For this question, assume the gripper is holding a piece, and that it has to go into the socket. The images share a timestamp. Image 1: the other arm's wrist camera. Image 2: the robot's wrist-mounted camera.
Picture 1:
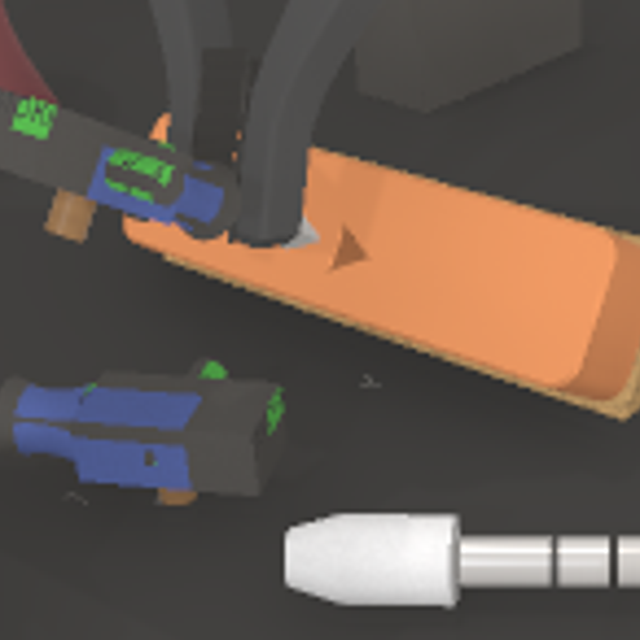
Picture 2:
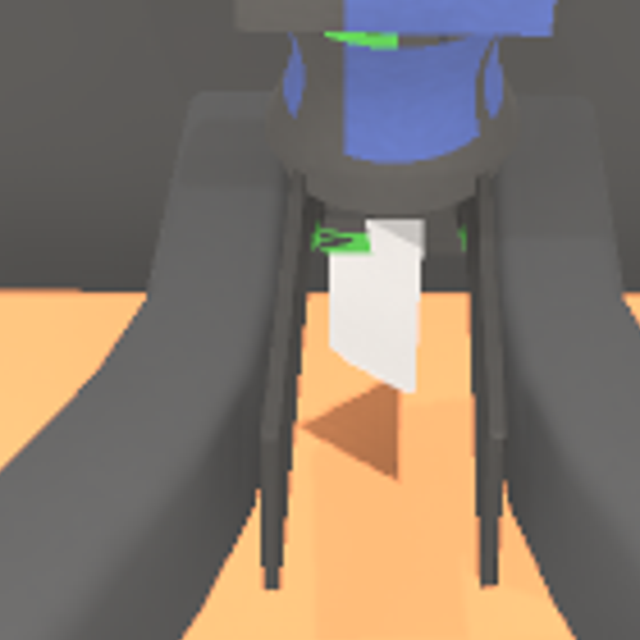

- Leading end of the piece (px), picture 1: (309, 236)
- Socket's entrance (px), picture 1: (346, 250)
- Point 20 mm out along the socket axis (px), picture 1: (268, 223)
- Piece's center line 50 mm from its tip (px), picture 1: (87, 158)
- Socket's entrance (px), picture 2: (366, 423)
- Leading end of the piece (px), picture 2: (386, 361)
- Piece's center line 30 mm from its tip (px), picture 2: (395, 54)
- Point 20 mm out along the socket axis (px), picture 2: (368, 254)
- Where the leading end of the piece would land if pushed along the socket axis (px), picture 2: (384, 427)
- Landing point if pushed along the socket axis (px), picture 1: (341, 247)
